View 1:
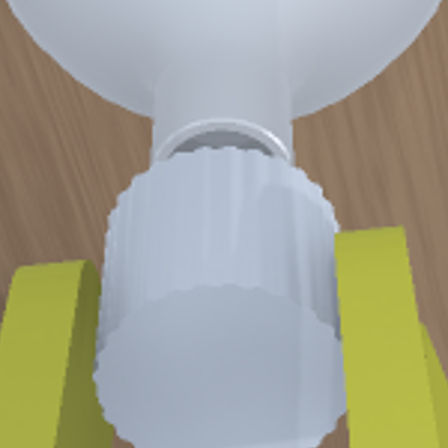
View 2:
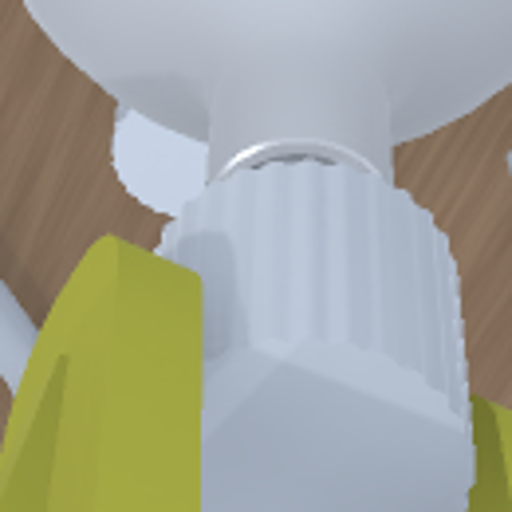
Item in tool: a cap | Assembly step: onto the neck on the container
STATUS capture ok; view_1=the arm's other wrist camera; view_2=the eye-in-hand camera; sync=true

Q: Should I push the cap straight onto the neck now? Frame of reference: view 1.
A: Yes. It's lined up and straight, so push it straight on.
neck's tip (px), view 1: (222, 178)
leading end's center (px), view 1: (223, 239)
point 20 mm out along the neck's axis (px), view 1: (221, 360)
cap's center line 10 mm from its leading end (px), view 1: (223, 332)
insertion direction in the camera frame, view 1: [0.02, -0.47, 0.88]
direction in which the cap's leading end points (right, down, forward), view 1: [0.01, -0.47, 0.88]
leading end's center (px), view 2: (303, 285)
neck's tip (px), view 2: (299, 218)
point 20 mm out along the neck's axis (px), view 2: (298, 455)
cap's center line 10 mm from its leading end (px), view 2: (302, 406)
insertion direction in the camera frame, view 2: [0.02, -0.46, 0.89]
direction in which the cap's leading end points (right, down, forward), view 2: [0.02, -0.46, 0.89]
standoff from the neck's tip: 6.8 mm
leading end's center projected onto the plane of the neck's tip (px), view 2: (303, 212)
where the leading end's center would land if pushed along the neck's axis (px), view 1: (223, 183)
